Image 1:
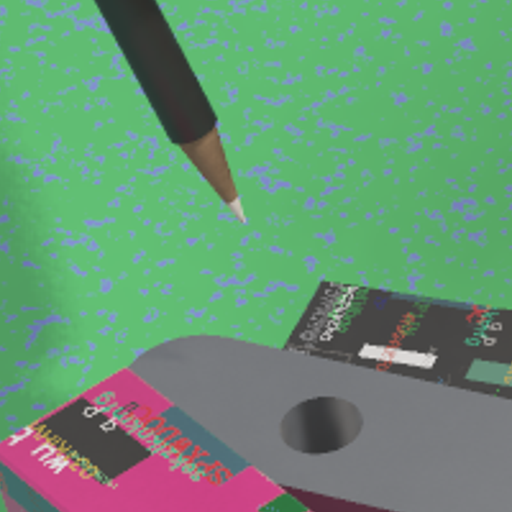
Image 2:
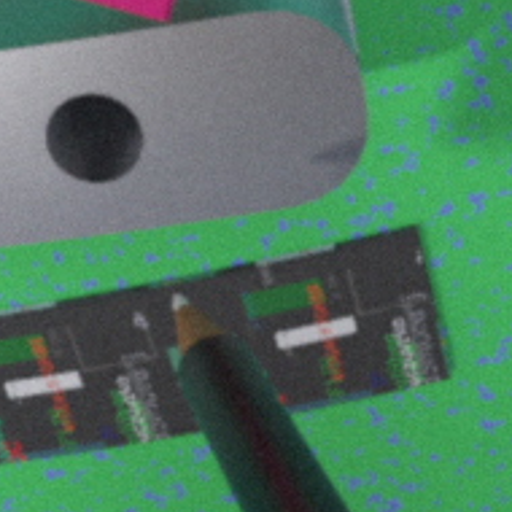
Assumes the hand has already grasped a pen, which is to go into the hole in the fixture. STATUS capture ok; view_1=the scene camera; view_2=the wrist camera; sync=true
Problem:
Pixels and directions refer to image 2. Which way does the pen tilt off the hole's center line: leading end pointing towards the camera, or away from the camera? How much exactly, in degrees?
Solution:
away, 8 degrees

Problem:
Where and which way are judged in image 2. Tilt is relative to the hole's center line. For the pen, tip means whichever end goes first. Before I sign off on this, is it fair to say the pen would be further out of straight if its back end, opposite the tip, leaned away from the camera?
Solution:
No

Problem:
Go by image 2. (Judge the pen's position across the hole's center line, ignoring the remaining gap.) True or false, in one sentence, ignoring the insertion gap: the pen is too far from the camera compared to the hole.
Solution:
True, it is too far from the camera.

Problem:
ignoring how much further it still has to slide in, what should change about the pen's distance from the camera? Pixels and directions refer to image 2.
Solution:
make it closer
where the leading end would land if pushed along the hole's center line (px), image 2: (187, 174)
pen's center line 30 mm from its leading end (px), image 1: (155, 56)
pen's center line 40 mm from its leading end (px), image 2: (282, 490)
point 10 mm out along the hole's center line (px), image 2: (85, 170)

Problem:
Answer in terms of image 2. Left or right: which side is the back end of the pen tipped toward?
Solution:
Right

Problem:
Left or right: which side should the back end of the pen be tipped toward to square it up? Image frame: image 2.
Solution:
Left
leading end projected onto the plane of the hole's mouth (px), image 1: (276, 381)
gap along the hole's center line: 32.2 mm
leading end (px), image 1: (243, 221)
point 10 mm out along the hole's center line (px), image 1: (311, 377)
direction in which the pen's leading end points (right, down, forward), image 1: [0.33, 0.67, 0.66]
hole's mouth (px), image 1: (321, 425)
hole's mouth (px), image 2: (94, 138)
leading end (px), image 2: (176, 296)
